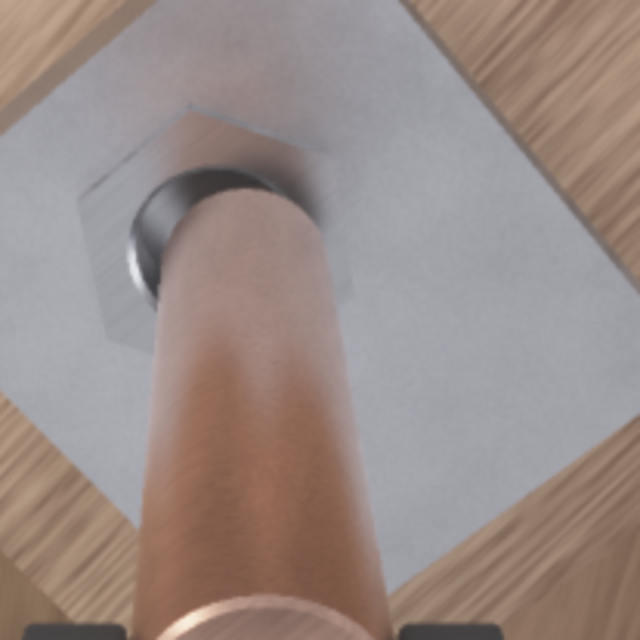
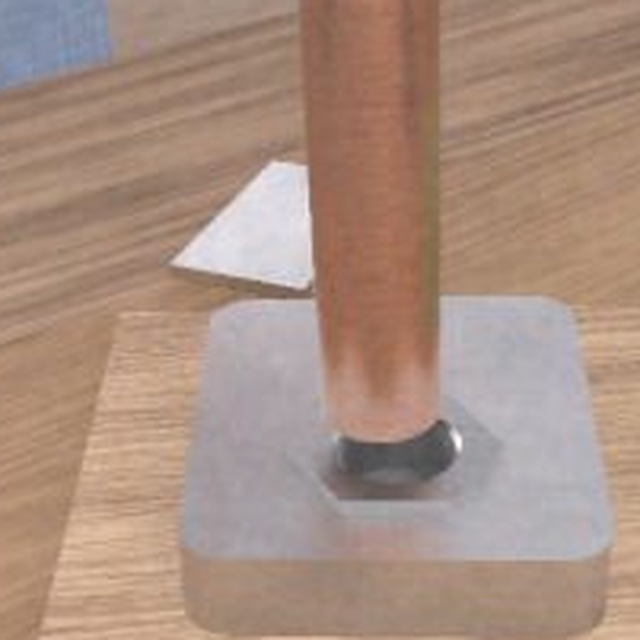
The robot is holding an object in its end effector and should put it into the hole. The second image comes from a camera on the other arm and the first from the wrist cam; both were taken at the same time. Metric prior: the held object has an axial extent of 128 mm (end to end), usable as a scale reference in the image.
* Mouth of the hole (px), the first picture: (217, 250)
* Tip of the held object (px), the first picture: (245, 270)
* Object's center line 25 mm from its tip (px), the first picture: (247, 327)
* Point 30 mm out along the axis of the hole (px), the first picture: (219, 326)
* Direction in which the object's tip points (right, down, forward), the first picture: [0.01, -0.38, 0.92]
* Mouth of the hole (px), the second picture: (395, 444)
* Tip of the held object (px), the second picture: (381, 406)
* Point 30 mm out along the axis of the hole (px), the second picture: (396, 321)
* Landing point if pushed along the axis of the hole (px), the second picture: (381, 437)
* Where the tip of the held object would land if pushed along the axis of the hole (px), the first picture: (244, 251)
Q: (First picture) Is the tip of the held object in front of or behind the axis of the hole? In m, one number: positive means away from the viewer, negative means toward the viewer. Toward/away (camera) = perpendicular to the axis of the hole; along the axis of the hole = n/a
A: 0.000
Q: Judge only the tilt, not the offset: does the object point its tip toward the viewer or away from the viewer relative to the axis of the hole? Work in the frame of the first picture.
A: Away
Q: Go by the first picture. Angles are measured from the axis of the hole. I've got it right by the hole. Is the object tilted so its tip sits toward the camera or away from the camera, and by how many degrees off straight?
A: Tip away from the camera, 2.6°
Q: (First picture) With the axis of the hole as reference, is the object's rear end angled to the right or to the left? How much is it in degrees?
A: 0.4° left
